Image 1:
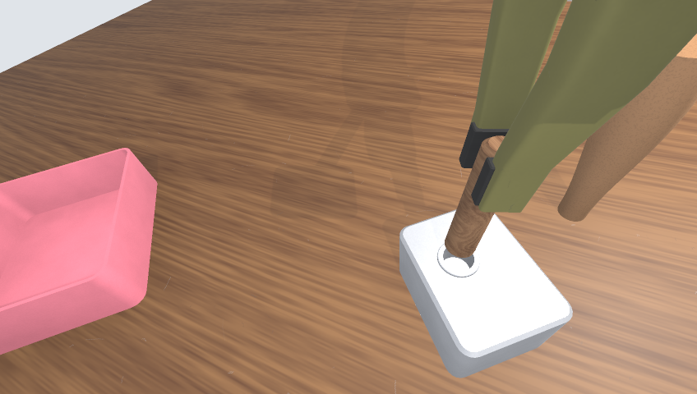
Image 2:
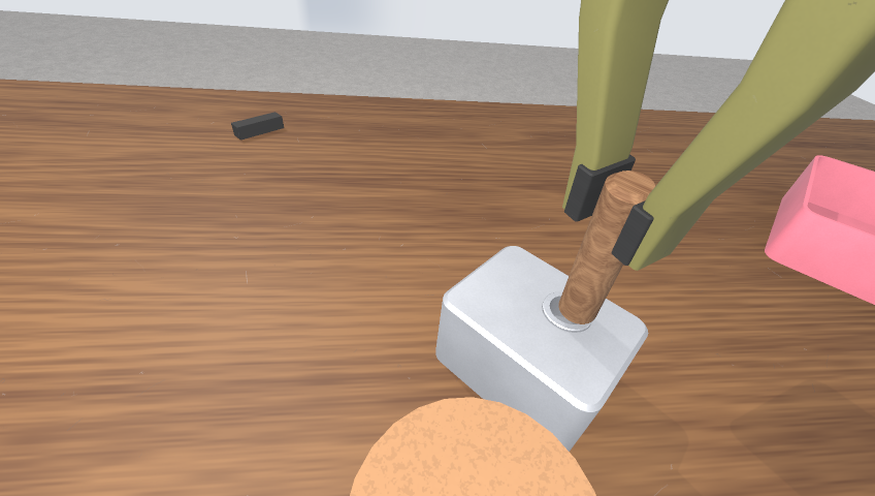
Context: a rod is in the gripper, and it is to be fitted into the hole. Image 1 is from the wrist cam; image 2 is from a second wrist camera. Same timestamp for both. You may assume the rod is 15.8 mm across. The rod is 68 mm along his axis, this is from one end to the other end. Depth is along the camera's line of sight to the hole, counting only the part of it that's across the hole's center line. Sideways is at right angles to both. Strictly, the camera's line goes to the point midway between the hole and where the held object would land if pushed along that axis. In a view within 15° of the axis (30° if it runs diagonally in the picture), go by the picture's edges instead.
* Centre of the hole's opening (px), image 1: (458, 257)
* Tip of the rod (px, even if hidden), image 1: (458, 247)
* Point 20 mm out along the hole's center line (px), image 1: (464, 236)
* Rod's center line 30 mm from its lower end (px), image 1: (475, 210)
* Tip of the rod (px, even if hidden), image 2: (576, 311)
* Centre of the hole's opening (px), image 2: (568, 309)
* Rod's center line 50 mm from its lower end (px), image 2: (614, 225)
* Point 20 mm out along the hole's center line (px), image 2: (582, 278)
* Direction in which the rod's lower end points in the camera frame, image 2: [0.00, 0.69, 0.73]
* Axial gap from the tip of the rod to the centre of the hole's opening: 3.7 mm
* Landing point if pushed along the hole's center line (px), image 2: (573, 316)
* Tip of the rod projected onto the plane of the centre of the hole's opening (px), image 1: (457, 250)

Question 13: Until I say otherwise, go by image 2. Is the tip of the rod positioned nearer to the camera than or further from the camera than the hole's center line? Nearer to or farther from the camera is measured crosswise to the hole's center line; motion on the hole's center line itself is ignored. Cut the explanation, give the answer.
Nearer

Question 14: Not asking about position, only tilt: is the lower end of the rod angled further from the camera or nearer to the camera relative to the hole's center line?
Further

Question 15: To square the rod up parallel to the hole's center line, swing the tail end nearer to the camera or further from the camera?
Further

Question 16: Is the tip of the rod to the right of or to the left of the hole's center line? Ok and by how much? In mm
Right, 3.3 mm

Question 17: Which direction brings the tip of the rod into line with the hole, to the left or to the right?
Left

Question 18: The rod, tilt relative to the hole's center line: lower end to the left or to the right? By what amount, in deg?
Right, 1°

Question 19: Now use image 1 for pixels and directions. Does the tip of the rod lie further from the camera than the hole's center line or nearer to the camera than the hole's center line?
Further
